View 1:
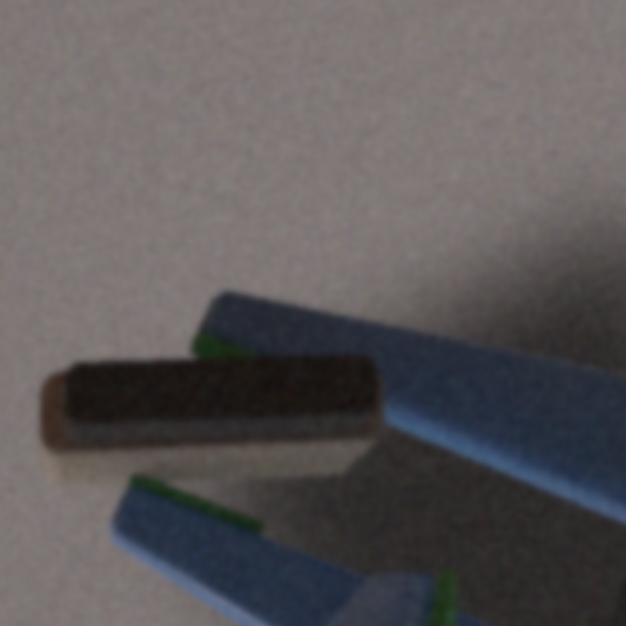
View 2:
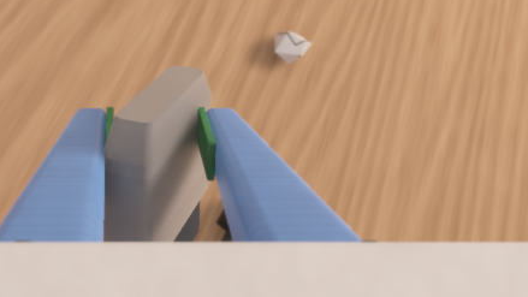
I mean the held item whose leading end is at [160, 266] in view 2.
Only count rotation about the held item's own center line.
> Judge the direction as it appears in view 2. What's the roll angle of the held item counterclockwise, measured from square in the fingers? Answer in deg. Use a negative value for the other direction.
-25
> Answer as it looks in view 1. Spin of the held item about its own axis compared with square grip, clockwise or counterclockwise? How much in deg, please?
counterclockwise, 25°
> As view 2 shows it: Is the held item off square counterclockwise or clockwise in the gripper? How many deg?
clockwise, 25°
